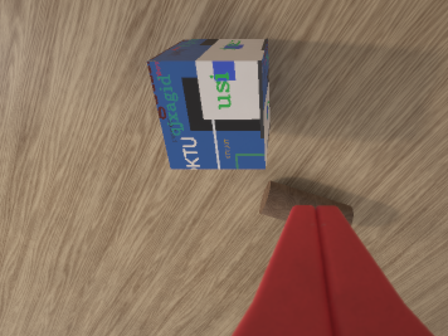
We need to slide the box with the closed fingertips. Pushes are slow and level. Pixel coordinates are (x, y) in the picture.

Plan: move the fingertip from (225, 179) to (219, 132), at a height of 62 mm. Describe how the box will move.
It slides along with almost no turn.

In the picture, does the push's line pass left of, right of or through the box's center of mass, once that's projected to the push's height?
Through it

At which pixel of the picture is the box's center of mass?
(221, 100)

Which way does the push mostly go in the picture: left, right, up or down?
up
